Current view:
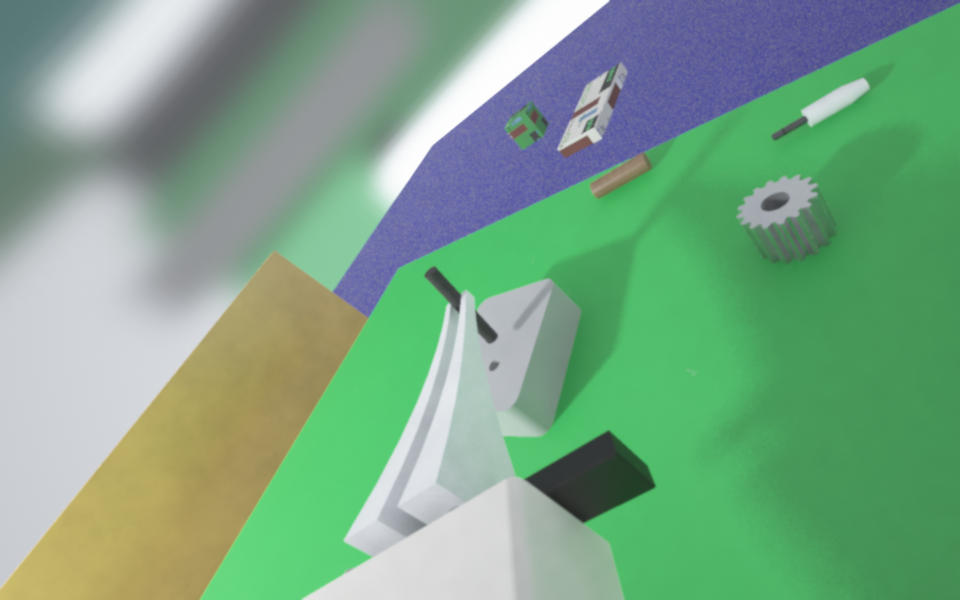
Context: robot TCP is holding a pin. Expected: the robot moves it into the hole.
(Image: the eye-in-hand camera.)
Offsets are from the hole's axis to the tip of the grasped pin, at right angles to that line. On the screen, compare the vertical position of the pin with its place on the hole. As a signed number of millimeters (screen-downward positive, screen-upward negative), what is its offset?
-9.8 mm

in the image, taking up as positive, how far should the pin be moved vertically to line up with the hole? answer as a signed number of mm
-9.8 mm

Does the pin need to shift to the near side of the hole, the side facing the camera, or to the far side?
near

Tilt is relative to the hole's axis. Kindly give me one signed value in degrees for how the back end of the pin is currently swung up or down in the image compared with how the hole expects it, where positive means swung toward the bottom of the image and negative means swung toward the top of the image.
-6°

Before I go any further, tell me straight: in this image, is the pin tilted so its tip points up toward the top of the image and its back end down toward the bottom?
No

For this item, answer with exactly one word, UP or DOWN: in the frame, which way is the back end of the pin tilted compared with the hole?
UP

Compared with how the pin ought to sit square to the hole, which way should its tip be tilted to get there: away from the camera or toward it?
Toward it

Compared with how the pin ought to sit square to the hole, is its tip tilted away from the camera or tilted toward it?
Away from the camera
